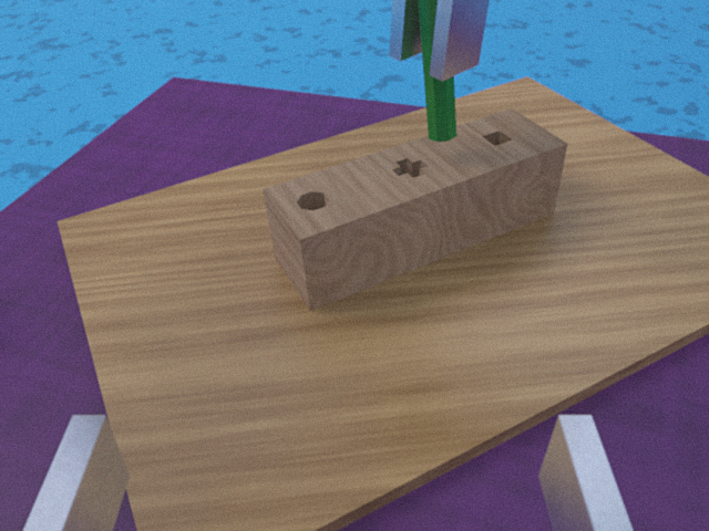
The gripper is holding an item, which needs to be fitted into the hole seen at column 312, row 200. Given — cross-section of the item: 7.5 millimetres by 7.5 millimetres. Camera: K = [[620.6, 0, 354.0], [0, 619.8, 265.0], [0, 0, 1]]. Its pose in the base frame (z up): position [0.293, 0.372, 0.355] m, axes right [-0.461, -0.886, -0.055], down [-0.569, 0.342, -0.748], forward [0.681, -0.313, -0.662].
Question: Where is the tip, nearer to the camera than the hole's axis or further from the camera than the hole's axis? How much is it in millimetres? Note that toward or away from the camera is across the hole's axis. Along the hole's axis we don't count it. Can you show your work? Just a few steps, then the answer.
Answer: Tip at (442, 135), hole at (312, 200)
Gap along the axis ≈ 6.6 mm
Pushed straight in, it lands at (441, 156)
Its miss has a component of 38.9 px further from the camera
Scale that way ≈ 2.09 px/mm
Offset = 38.9 / 2.09 = 18.6 mm
Answer: further, 18.6 mm

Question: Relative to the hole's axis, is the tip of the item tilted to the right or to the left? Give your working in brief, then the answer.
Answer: Tip at (442, 135)
30 mm back along its center line: (435, 21)
If it were straight, that would be at (447, 24)
The difference has a component of 10.9 px to the left
At about 4.2 px/mm, that's 10.9 / 4.2 = 2.6 mm
Its back end leans asin(2.6 / 30) = 5° that way, so its tip points to the right
Answer: right

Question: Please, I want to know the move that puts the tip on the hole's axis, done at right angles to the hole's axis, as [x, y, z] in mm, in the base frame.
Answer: [-0.1, 39.3, 0.0]

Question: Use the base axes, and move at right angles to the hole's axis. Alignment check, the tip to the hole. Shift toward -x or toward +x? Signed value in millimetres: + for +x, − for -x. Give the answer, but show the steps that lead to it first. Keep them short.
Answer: Move to the right ≈ -34.6 mm, along [-0.47, -0.88, 0.00]
Move further from the camera ≈ -18.6 mm, along [0.88, -0.47, 0.00]
x: -34.6 × -0.47 + -18.6 × 0.88 = -0.1 mm
Answer: -0.1

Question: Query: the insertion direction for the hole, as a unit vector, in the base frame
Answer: [0.00, 0.00, -1.00]

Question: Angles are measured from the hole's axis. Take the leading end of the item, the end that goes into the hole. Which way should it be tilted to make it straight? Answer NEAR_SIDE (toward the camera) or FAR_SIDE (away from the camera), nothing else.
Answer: FAR_SIDE

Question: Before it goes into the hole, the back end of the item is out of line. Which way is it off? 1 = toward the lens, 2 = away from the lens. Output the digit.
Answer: 2

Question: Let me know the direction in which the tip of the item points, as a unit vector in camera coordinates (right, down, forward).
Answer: [0.14, 0.79, 0.59]

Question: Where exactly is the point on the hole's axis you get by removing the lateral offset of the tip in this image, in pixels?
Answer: (310, 179)

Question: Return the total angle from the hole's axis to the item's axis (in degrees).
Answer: 7°
